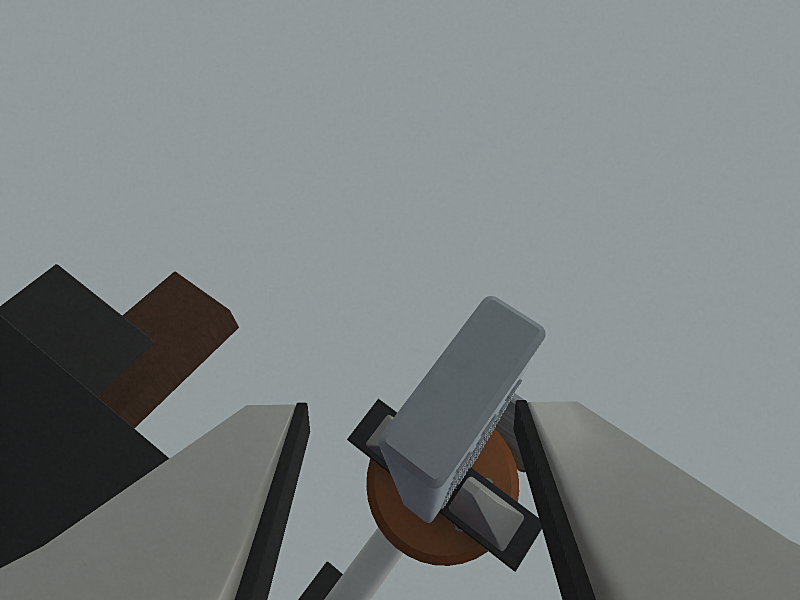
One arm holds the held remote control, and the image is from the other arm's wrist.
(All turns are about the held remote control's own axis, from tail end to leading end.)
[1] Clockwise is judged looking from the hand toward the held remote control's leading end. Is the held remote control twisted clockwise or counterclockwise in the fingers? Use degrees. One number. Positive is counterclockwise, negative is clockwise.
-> 0
